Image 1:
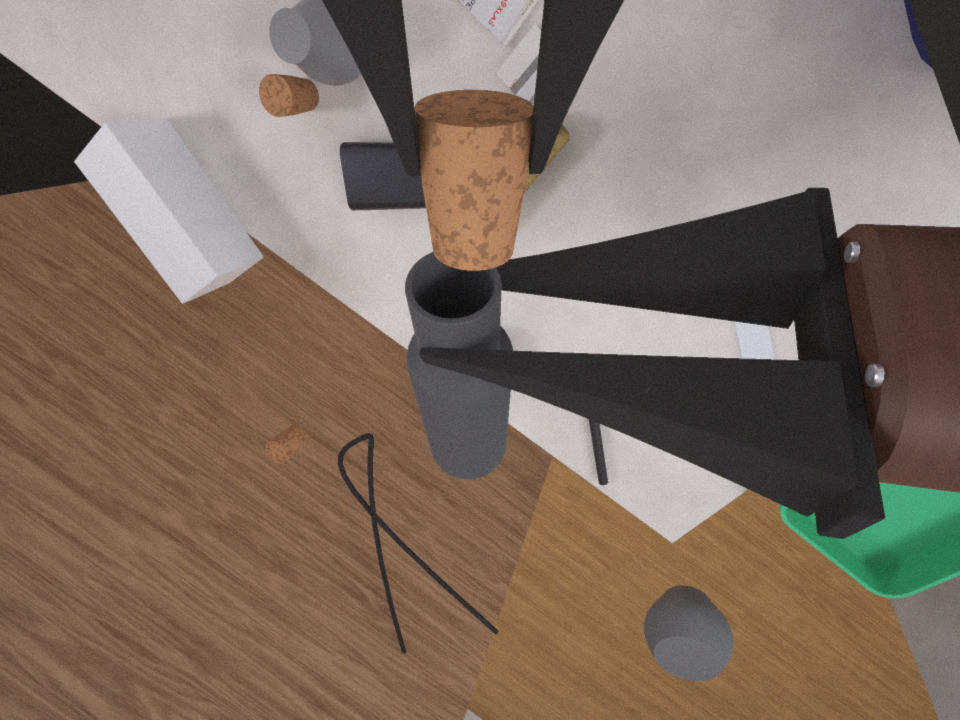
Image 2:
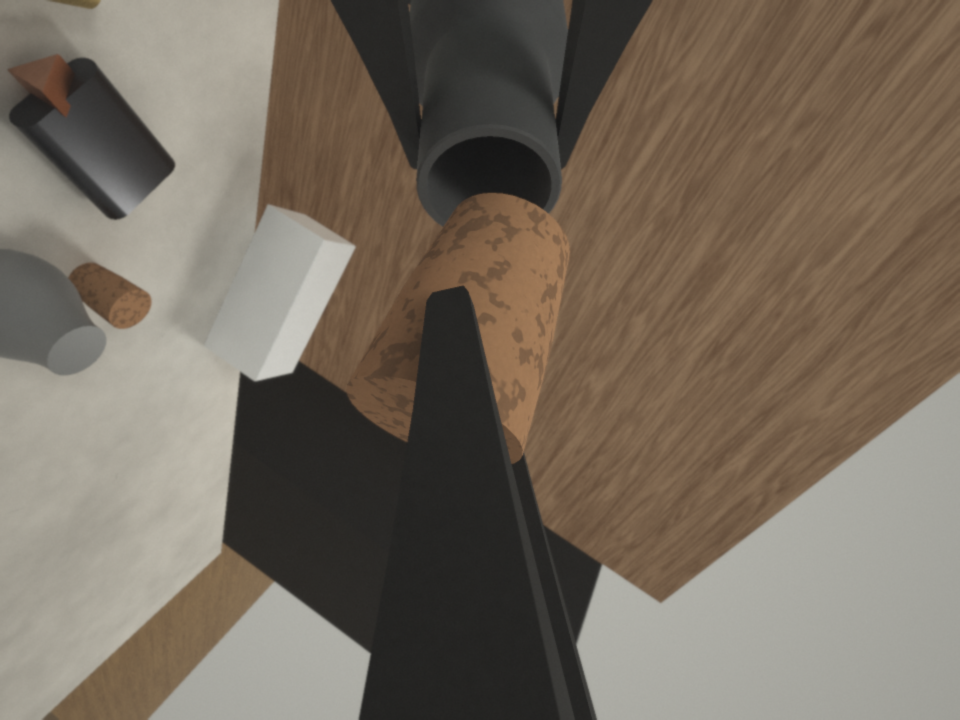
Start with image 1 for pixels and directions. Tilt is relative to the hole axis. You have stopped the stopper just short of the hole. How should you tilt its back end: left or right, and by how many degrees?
Left, 3°
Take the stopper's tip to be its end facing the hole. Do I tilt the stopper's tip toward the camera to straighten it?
No.
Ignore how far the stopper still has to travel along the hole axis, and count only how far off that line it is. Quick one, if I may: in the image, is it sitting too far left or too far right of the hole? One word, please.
right
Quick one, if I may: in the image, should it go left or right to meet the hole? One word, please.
left
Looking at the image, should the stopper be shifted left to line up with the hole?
Yes
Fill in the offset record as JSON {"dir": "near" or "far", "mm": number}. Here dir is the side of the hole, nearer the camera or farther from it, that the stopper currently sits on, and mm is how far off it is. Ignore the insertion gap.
{"dir": "near", "mm": 4.3}
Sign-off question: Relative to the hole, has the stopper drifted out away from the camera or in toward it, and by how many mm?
In toward the camera, 4.3 mm
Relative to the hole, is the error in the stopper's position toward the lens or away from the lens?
Toward the lens
